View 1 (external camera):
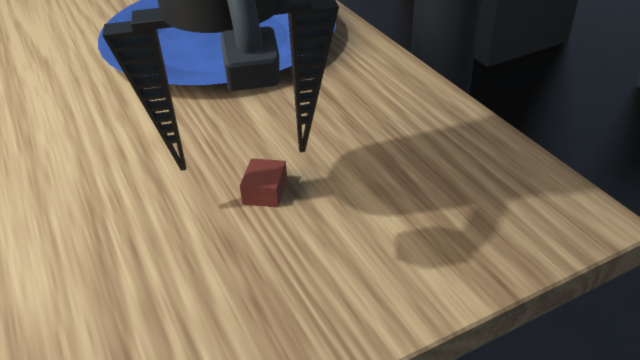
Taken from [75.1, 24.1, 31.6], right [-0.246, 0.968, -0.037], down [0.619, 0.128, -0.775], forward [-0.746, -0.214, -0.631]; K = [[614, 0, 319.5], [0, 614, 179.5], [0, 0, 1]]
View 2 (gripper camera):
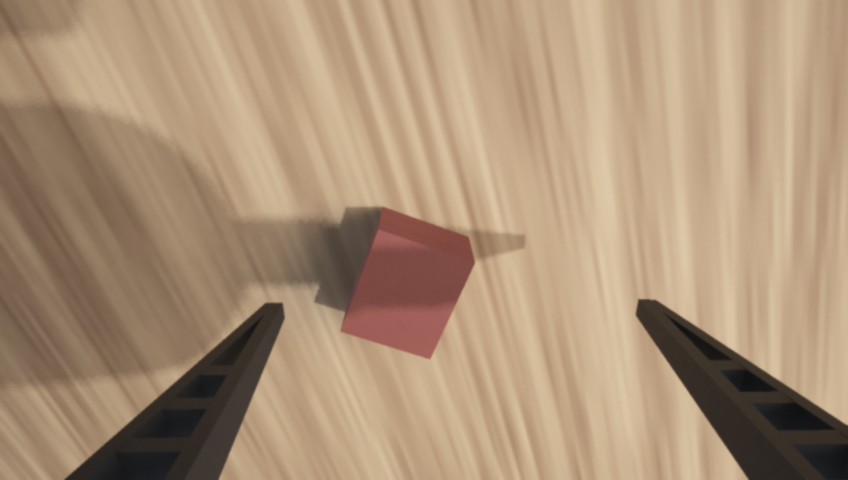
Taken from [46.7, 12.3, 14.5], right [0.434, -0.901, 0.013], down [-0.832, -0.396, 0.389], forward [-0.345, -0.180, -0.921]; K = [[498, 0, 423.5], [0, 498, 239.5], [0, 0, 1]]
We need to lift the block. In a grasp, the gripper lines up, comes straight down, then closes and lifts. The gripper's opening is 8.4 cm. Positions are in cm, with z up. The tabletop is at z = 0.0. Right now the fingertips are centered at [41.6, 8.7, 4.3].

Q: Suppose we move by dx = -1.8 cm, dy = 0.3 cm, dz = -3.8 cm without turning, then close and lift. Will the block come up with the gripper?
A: Yes.

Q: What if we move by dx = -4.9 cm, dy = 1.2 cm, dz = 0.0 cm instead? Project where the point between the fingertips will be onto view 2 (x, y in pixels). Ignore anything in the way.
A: [335, 435]

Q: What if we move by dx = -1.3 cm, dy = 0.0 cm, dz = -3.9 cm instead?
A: [432, 277]

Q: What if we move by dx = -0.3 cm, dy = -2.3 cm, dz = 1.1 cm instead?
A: [546, 382]

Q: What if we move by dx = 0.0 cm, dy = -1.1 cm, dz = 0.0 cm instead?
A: [500, 325]

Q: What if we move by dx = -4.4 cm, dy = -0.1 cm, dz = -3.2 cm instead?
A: [392, 365]

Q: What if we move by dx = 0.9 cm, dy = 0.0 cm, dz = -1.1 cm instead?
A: [474, 257]
